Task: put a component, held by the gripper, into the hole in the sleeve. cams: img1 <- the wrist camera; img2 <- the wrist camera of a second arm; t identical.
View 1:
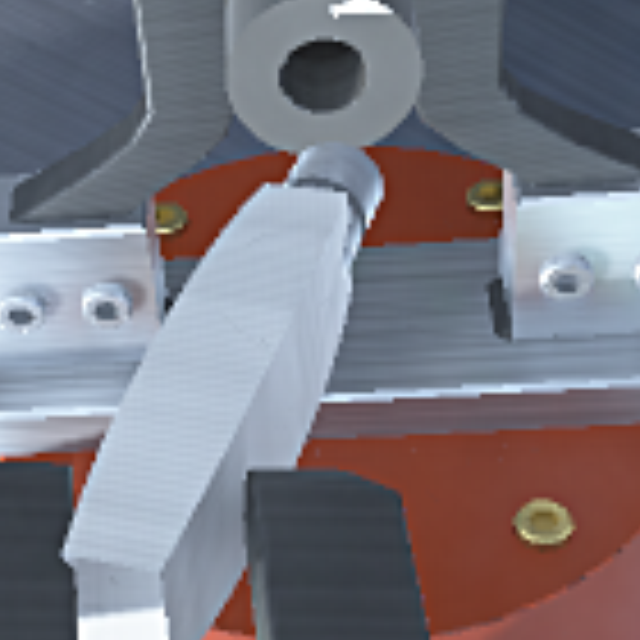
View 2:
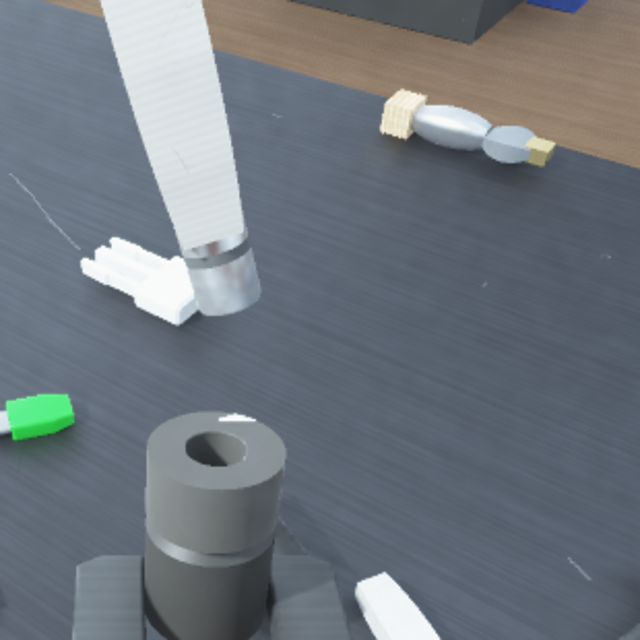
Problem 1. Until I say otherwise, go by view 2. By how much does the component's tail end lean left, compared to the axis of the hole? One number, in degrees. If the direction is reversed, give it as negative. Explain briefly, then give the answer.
Tip at (229, 301)
20 mm back along its center line: (169, 71)
If it were straight, that would be at (248, 62)
The difference has a component of 78.5 px left
At about 12.68 px/mm, that's 78.5 / 12.68 = 6.2 mm
Its tail end leans asin(6.2 / 20) = 18° that way, so its tip points right
=> 18

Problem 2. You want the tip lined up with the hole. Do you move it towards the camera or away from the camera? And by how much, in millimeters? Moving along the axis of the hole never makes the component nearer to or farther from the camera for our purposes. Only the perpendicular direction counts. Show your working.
View 2: tip at (229, 301), hole at (216, 448)
View 1: tip at (338, 179), hole at (323, 76)
Let g be the gap along the axis, d the offset away from view 2's camera, and s the offset to the right in view 2
s ≈ 0.2 mm
In view 2 it looks 13.5 mm out along the axis: 0.83 g + 0.56 d = 13.5
In view 1 it looks 6.8 mm out along the axis: 0.54 g - 0.83 d + 0.12 s = 6.8
Solving: g = 15.1 mm, d = 1.7 mm
=> 1.7 mm towards

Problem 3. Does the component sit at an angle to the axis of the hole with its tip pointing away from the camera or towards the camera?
towards
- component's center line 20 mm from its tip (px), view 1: (247, 360)
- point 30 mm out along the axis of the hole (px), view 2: (239, 136)
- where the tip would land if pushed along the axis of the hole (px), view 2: (219, 438)
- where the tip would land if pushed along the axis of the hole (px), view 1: (329, 56)
